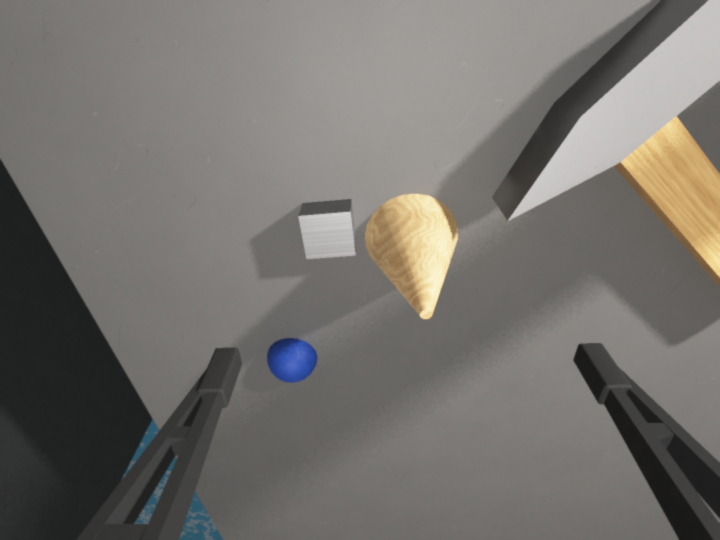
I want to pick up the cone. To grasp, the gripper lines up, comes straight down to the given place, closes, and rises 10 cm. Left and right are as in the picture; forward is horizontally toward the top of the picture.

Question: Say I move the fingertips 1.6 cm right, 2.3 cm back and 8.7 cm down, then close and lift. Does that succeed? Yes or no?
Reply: No

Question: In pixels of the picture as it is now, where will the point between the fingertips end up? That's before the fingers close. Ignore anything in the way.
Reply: [422, 263]

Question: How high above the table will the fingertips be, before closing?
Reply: 5.1 cm

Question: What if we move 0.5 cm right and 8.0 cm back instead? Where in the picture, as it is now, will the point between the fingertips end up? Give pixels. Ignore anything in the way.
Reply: [406, 507]

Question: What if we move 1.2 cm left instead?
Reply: [364, 353]

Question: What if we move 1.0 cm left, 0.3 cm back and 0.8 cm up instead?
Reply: [371, 380]

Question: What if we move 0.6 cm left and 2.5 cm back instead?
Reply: [381, 412]

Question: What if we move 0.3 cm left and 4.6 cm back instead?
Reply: [389, 452]

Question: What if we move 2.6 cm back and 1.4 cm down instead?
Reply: [398, 380]

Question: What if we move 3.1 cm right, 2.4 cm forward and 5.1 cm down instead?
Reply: [484, 204]
